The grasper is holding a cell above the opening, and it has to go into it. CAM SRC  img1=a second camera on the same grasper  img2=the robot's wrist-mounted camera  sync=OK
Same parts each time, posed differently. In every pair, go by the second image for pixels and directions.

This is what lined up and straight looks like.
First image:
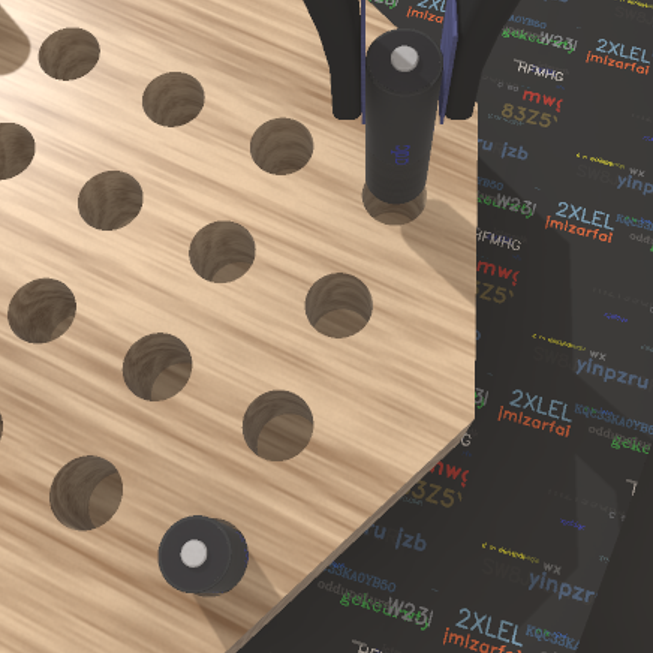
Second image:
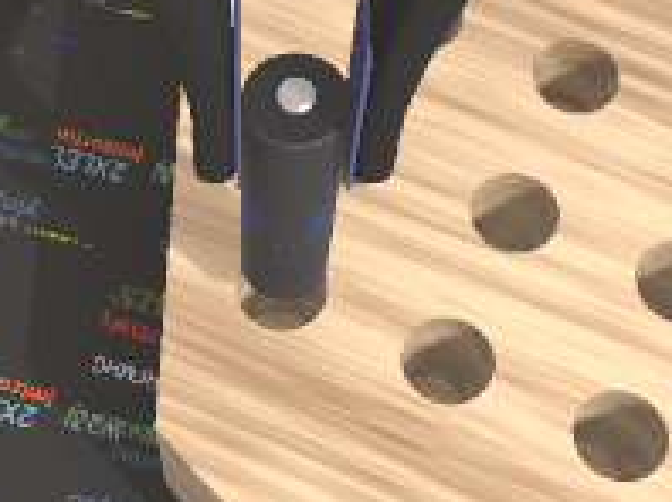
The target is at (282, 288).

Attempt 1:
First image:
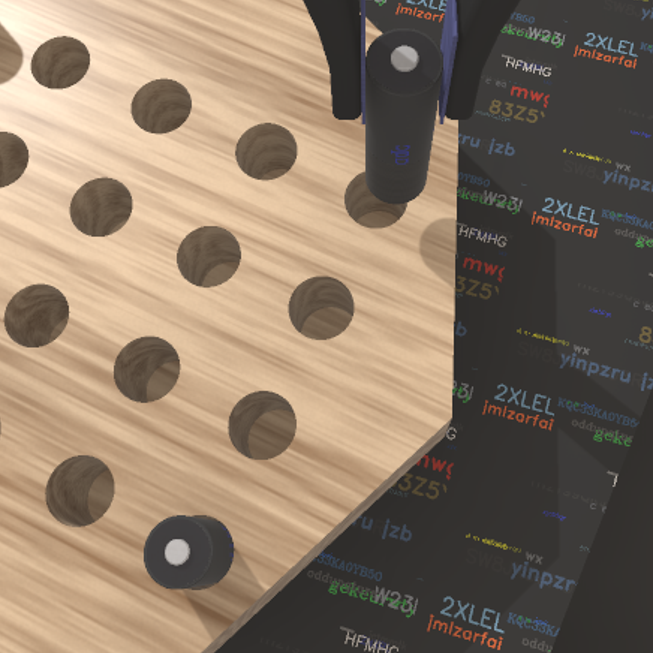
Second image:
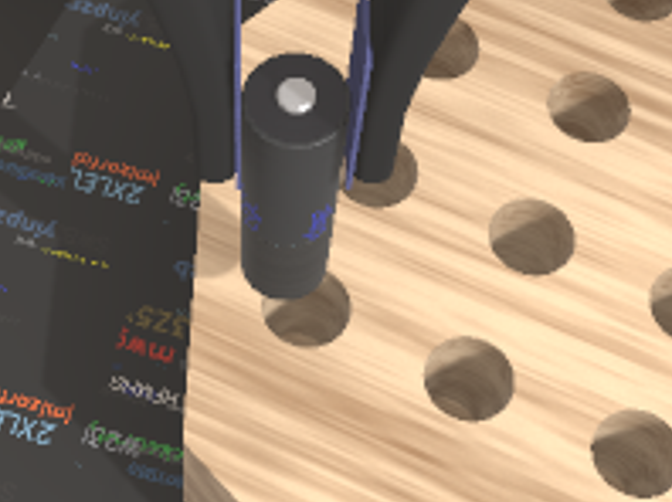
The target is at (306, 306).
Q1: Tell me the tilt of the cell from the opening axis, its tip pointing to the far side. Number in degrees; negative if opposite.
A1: 2.3

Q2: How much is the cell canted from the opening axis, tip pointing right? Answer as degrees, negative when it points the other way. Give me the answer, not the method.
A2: 1.5

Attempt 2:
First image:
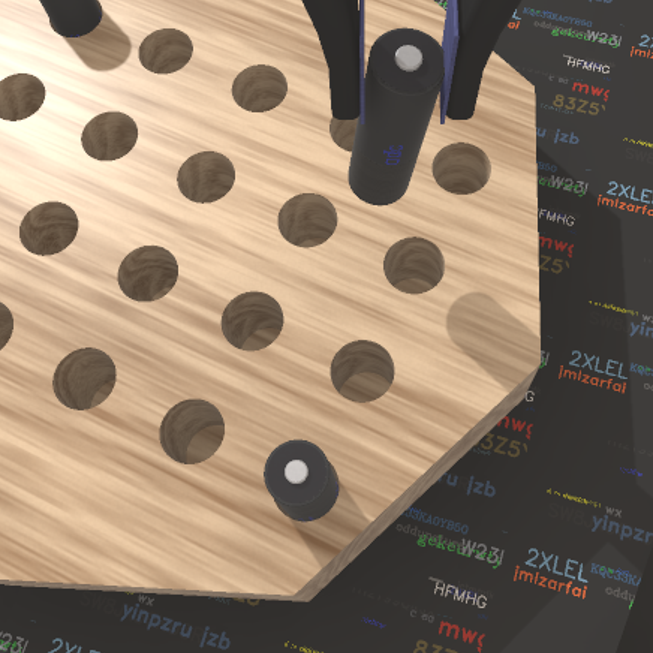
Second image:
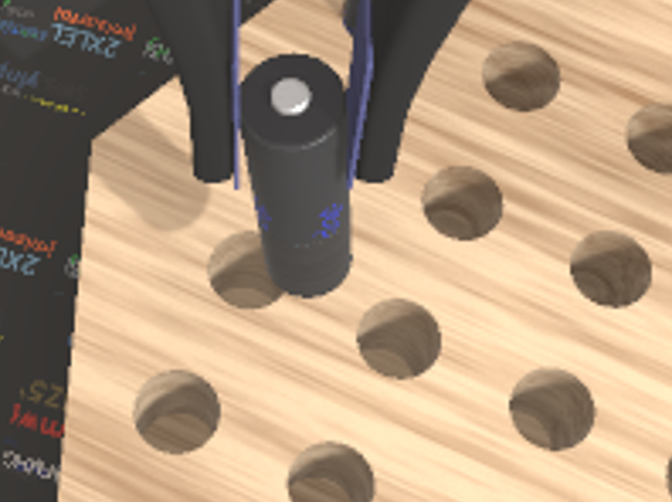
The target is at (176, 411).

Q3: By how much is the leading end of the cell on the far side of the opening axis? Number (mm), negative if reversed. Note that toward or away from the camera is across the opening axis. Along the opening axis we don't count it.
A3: 20.2

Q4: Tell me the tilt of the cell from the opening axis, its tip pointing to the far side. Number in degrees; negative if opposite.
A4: -1.2

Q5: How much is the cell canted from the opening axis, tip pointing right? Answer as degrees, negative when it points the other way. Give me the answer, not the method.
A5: 7.7
